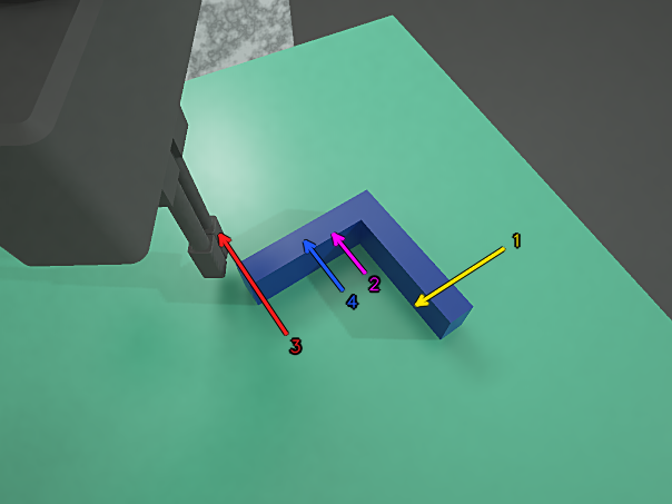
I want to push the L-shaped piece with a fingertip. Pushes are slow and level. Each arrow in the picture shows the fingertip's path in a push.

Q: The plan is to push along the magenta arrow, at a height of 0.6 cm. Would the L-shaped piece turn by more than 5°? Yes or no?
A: No
